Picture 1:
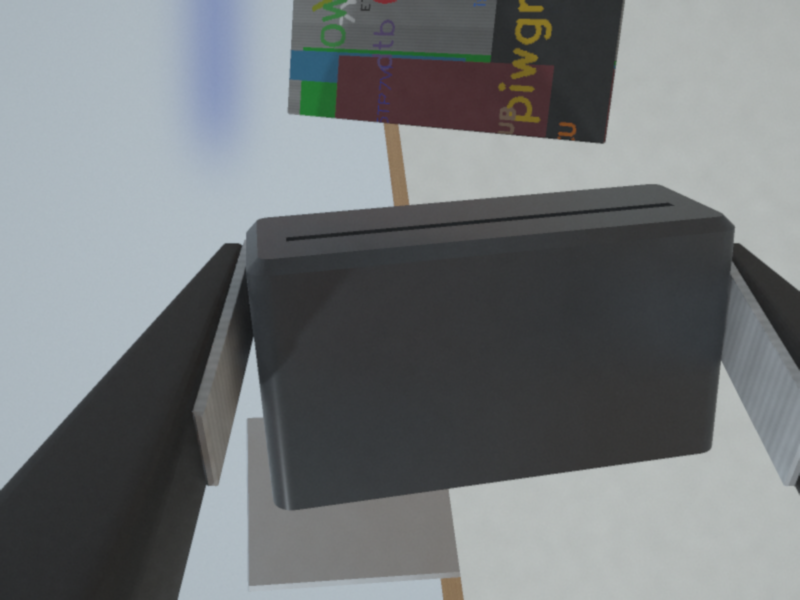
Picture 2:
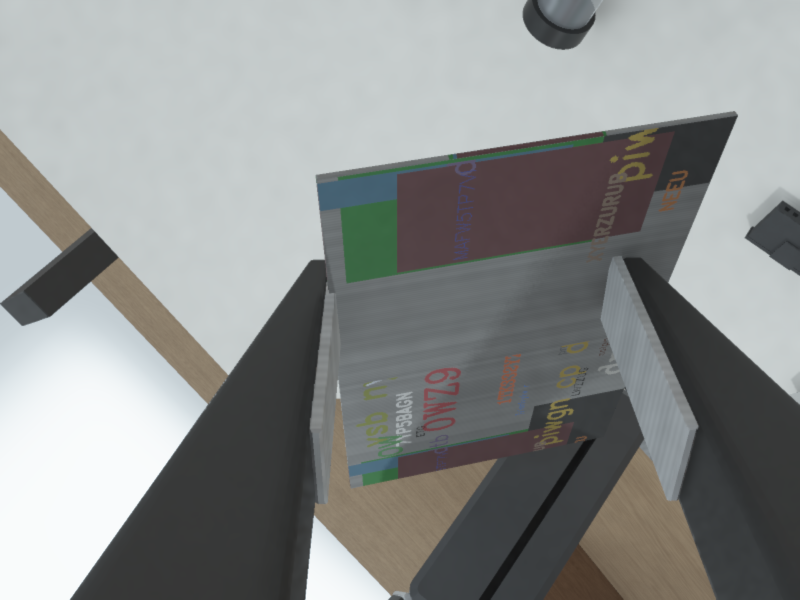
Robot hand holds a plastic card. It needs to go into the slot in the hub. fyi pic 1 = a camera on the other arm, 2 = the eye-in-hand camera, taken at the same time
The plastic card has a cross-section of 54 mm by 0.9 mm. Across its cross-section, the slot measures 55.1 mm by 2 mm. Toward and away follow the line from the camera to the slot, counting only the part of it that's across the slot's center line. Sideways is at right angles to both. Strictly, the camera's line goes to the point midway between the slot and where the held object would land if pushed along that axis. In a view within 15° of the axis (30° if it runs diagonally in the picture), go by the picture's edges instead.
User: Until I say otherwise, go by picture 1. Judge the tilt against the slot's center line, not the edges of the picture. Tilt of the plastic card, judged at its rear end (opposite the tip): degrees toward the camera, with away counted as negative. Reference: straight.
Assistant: -8°

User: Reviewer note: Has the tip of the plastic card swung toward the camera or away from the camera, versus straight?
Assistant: The tip has swung 8° toward the camera.

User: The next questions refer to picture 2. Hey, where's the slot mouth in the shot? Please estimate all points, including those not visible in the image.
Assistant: (548, 503)

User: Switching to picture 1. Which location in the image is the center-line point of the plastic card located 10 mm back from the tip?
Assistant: (436, 59)

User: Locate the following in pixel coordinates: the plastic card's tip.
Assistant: (430, 127)

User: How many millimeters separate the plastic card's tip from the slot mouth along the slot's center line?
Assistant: 10.7 mm

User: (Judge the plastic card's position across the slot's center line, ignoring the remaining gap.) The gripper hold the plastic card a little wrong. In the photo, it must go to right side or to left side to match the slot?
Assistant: Right side

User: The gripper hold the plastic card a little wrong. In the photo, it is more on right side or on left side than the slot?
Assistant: Left side

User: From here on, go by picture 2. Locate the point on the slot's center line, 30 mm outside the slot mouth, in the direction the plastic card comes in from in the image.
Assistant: (575, 466)

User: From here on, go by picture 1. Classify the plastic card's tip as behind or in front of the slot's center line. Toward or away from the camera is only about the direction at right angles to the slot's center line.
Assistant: behind

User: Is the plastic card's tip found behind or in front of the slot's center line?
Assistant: behind

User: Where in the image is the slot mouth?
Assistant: (485, 221)

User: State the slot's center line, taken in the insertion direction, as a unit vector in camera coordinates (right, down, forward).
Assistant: [0.04, 0.93, 0.36]

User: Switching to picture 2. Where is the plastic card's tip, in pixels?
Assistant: (479, 460)

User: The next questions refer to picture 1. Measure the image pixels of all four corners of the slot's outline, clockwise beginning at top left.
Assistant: (288, 237), (665, 202), (672, 206), (289, 241)

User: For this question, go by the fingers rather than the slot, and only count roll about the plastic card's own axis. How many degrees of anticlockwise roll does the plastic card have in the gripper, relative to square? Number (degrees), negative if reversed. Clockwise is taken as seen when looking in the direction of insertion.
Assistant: 12

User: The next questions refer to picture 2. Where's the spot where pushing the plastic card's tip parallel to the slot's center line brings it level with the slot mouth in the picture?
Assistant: (474, 474)

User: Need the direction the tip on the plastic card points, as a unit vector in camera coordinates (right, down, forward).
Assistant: [0.00, 0.61, 0.79]

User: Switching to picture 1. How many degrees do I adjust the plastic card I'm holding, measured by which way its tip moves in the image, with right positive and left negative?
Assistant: 7°

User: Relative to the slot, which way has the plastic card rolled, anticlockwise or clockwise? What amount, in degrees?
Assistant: 41° clockwise

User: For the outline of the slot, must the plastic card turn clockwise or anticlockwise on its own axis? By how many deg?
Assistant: 41° anticlockwise

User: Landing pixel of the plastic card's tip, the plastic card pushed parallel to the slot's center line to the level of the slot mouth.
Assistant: (432, 196)

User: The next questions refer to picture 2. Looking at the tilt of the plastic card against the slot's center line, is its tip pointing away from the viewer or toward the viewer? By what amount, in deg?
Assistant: 9° toward

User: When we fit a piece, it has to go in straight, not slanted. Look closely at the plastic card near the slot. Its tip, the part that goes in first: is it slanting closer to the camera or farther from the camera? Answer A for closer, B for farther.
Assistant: A
